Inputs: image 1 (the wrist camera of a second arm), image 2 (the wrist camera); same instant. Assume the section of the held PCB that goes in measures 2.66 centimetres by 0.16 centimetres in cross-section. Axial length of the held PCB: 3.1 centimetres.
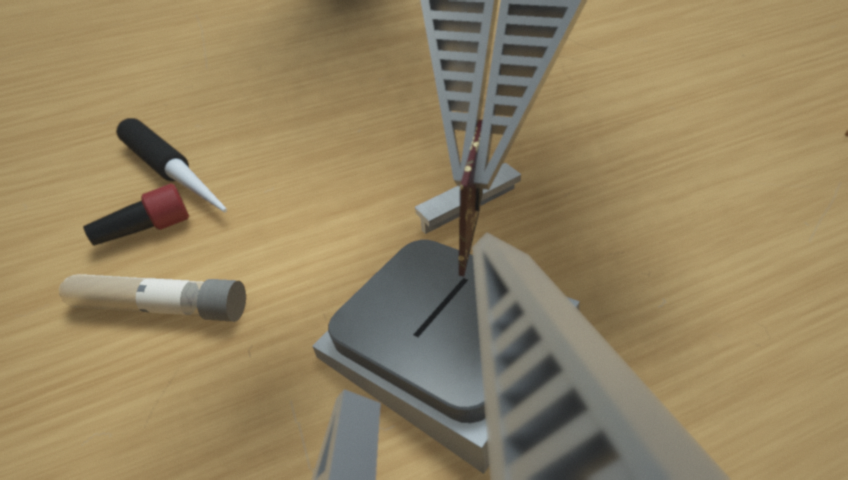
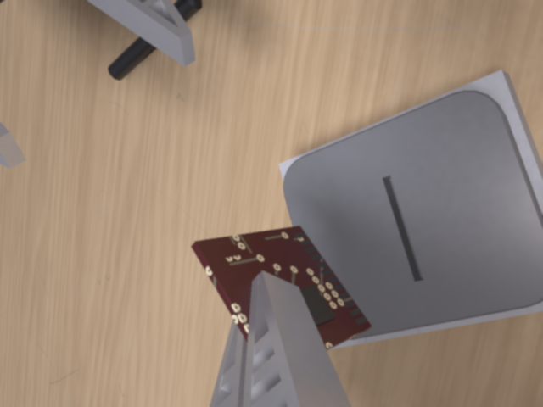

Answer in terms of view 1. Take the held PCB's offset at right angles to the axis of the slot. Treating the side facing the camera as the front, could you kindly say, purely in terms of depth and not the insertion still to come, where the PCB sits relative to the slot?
In front of it
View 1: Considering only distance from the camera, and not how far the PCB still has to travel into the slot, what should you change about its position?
Move it farther from the camera
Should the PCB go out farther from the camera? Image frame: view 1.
Yes
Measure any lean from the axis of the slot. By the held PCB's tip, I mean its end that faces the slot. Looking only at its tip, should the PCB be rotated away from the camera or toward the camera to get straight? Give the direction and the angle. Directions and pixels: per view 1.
Toward the camera, 6°
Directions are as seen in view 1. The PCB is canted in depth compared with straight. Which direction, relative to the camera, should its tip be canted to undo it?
Toward the camera
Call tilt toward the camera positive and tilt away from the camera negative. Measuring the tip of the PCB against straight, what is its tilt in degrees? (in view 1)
-6°
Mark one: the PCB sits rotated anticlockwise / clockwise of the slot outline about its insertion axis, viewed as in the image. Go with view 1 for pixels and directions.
anticlockwise
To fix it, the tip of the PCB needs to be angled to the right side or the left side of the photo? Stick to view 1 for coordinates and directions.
It needs to be angled to the right side.
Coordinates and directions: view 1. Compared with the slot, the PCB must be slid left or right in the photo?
Left
